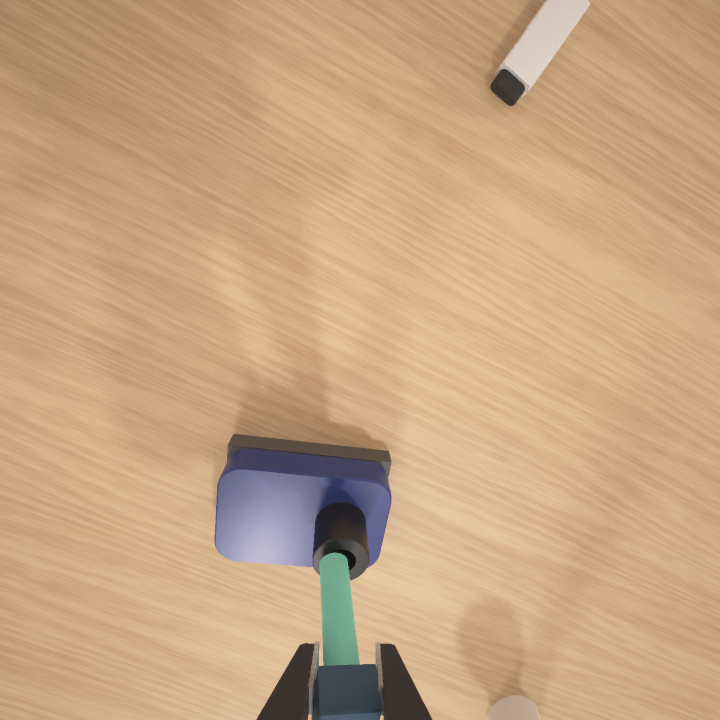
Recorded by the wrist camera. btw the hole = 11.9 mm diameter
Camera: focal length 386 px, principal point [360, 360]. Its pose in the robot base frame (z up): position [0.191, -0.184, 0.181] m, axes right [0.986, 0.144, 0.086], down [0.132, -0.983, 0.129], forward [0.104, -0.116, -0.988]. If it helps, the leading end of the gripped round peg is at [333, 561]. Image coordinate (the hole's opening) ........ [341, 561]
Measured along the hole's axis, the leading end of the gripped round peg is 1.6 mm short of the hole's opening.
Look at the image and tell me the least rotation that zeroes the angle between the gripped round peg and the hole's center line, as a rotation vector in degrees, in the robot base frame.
[-2, -4, -1]

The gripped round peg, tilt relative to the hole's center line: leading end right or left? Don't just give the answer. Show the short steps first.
Leading end at [333, 561]
30 mm back along its center line: [339, 642]
If it were straight, that would be at [332, 640]
The difference has a component of 7.2 px right
At about 3.19 px/mm, that's 7.2 / 3.19 = 2.3 mm
Its tail end leans asin(2.3 / 30) = 4° that way, so its leading end points left
So: left

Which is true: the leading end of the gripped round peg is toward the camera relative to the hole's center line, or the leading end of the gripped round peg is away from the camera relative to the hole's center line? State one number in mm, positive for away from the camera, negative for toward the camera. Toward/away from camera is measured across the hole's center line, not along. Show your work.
Leading end at [333, 561], hole at [341, 561]
Gap along the axis ≈ 1.6 mm
Pushed straight in, it lands at [333, 558]
Its miss has a component of 3.0 px toward the camera
Scale that way ≈ 1.99 px/mm
Offset = 3.0 / 1.99 = 1.5 mm
So: -1.5

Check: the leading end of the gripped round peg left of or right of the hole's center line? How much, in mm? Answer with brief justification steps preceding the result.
Leading end at [333, 561], hole at [341, 561]
Gap along the axis ≈ 1.6 mm
Pushed straight in, it lands at [333, 558]
Its miss has a component of 7.4 px left
Scale that way ≈ 2.56 px/mm
Offset = 7.4 / 2.56 = 2.9 mm
So: 2.9 mm left

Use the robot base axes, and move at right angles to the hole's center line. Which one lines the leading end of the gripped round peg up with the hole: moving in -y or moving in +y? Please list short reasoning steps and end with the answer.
Move right ≈ 2.9 mm, along [0.99, 0.14, 0.03]
Move away from the camera ≈ 1.5 mm, along [0.14, -0.97, -0.20]
y: 2.9 × 0.14 + 1.5 × -0.97 = -1.0 mm
So: -y

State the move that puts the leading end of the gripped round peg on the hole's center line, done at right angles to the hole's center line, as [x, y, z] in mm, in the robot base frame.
[3.1, -1.1, -0.2]

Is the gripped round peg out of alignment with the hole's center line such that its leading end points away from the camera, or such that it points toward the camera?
toward

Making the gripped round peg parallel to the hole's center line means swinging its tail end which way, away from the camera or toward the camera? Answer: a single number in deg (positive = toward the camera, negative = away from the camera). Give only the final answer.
+2
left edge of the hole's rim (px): [325, 561]
